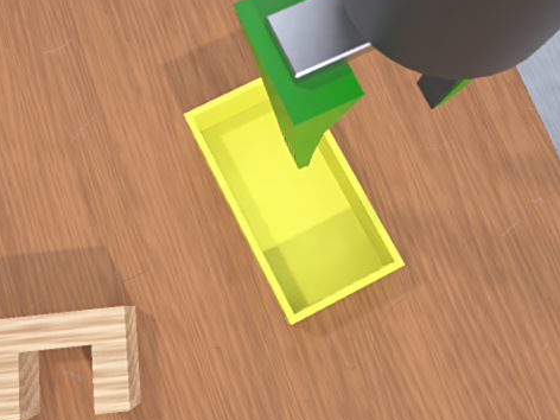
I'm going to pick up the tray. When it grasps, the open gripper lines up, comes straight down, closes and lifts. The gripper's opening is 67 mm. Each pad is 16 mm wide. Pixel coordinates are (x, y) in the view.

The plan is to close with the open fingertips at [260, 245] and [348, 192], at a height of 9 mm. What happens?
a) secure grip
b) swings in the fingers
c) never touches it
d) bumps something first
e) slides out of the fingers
d
